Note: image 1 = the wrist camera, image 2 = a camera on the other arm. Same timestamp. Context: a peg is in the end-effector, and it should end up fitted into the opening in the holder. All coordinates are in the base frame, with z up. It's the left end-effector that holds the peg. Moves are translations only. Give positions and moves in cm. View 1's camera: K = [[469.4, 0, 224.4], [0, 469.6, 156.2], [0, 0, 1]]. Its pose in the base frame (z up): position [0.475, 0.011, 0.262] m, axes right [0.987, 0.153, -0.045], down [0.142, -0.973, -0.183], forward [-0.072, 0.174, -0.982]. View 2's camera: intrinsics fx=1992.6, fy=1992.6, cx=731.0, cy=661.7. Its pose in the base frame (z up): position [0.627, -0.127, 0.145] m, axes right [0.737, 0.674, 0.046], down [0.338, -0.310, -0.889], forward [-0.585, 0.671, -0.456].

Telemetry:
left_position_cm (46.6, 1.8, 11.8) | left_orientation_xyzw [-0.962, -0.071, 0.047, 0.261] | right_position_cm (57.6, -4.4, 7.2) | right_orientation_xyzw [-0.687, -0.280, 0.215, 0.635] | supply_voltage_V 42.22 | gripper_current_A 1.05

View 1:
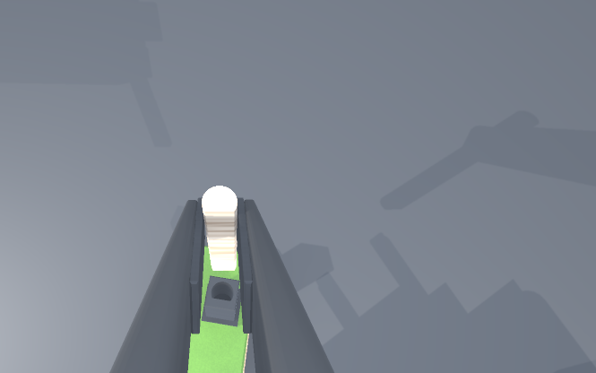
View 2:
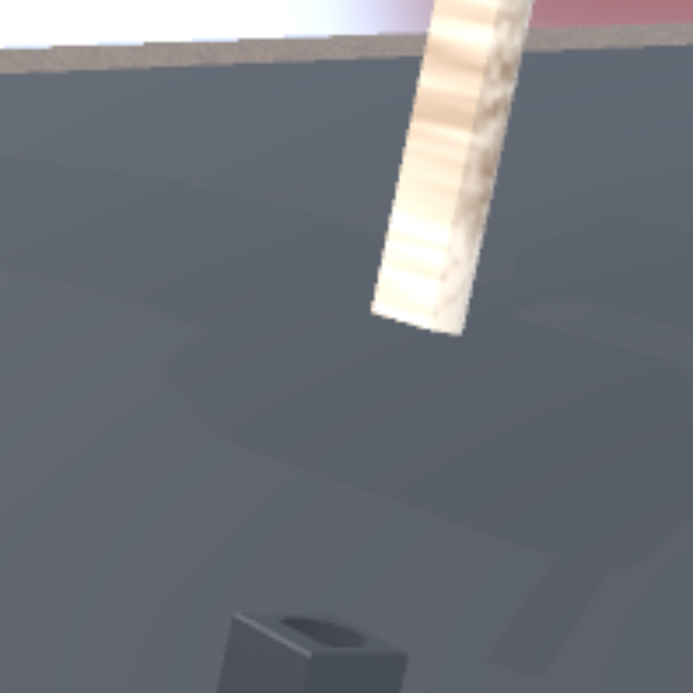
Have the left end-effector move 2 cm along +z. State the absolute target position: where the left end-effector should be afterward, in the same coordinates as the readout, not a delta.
(46.6, 1.8, 13.8)
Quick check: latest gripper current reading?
1.05 A
